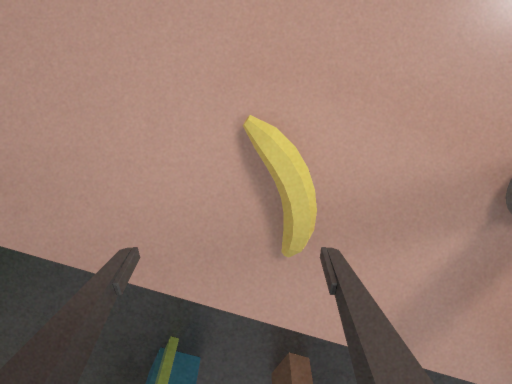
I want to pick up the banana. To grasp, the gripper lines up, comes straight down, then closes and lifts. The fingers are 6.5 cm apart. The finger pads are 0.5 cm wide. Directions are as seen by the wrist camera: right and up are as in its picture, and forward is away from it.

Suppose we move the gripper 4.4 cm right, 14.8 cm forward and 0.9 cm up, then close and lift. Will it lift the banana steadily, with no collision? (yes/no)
yes
